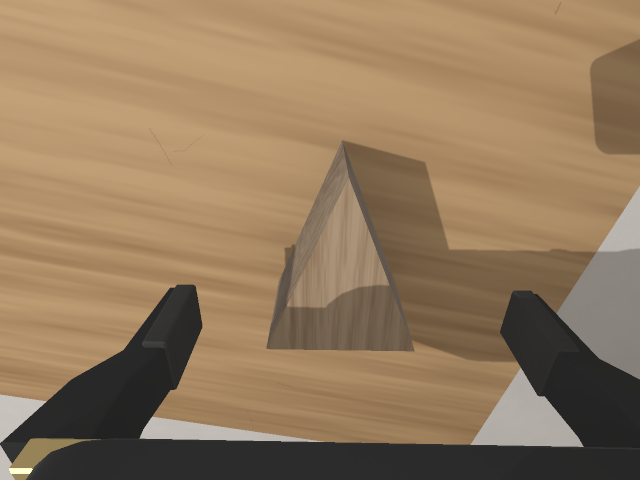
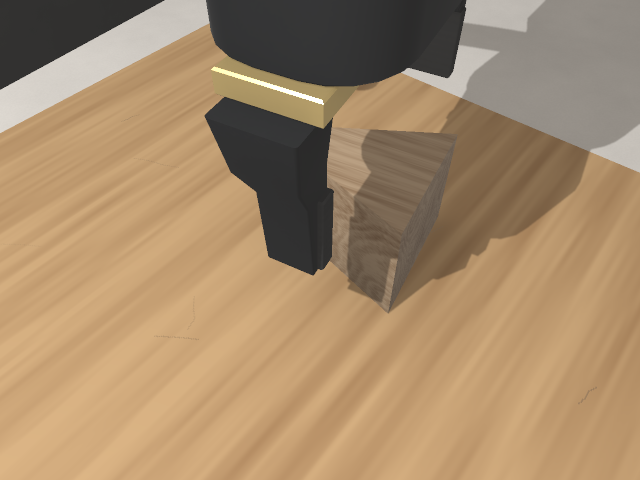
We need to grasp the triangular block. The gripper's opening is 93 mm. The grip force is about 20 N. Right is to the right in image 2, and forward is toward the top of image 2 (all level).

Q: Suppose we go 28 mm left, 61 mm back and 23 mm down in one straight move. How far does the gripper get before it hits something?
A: About 31 mm
